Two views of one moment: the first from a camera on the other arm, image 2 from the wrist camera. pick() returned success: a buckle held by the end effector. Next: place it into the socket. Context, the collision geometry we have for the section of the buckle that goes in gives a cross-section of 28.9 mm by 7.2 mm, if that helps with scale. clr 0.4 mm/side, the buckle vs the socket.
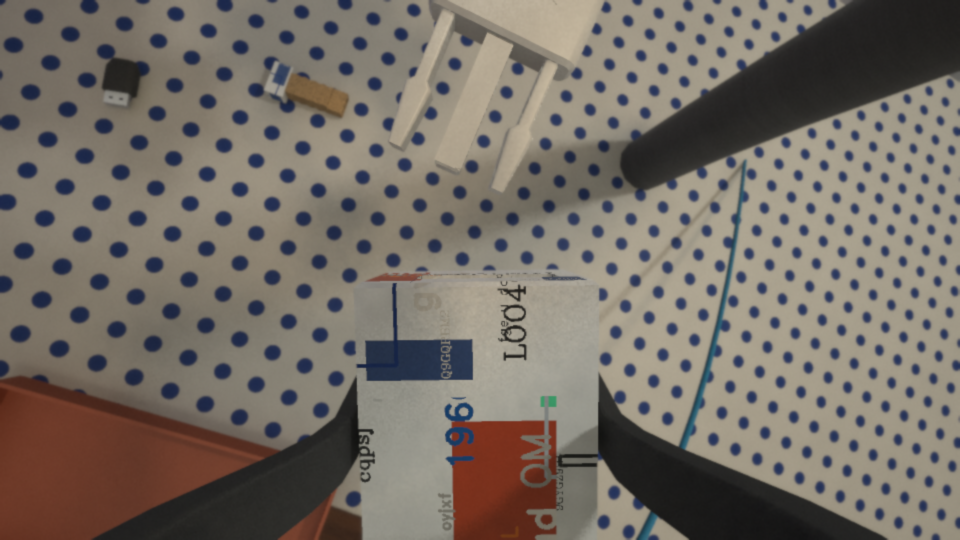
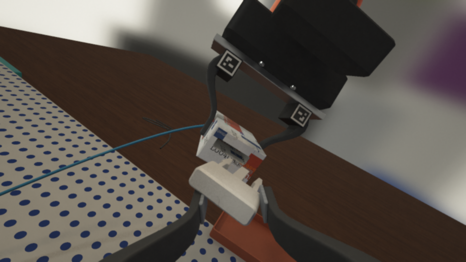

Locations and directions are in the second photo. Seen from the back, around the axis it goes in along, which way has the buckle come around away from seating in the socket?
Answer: Counterclockwise
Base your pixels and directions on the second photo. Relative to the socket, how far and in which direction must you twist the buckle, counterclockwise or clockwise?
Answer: Twist it 4° clockwise.
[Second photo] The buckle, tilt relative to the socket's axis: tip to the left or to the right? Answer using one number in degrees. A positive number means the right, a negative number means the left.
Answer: 15
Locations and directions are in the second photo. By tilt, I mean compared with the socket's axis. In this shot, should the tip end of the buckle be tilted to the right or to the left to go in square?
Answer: It should be tilted to the left.
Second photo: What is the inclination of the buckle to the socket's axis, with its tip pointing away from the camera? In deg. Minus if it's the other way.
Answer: 19
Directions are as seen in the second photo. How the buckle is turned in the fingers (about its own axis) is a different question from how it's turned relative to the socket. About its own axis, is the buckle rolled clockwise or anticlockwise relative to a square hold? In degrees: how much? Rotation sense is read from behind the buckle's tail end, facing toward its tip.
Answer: clockwise, 33 degrees
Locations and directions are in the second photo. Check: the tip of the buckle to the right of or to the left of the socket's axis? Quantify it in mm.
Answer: right, 4 mm
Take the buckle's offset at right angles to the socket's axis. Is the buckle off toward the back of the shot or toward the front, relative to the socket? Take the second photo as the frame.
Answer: Toward the back
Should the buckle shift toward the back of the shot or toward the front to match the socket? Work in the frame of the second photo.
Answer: Toward the front
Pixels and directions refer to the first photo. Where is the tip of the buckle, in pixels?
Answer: [446, 169]
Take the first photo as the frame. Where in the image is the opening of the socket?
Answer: [487, 276]
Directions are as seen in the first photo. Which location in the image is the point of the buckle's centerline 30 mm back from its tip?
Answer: [502, 36]
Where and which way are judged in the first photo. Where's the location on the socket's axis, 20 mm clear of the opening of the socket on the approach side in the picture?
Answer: [486, 182]
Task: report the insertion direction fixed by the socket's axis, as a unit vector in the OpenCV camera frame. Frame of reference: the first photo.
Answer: [0.01, 1.00, 0.08]
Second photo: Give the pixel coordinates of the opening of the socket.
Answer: [231, 151]
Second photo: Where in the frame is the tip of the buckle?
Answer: [243, 173]
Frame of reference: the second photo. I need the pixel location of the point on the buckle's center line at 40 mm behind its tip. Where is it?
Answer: [225, 191]
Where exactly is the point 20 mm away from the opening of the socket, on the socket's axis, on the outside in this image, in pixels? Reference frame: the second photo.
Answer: [233, 162]
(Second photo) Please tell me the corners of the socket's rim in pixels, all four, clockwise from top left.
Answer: [218, 137], [250, 157], [244, 165], [212, 145]
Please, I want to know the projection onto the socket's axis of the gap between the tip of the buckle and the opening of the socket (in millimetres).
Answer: 23 mm
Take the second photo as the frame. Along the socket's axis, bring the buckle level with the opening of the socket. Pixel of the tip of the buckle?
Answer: [239, 159]
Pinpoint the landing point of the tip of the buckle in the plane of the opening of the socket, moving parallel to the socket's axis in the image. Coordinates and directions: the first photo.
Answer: [448, 276]
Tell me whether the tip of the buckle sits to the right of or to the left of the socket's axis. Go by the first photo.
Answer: left
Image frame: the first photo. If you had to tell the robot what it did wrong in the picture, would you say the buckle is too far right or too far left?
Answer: I'd say it's too far left.
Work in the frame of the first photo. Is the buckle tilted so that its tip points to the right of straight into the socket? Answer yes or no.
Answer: no
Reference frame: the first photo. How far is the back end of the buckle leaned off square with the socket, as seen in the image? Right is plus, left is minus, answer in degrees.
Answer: 24°
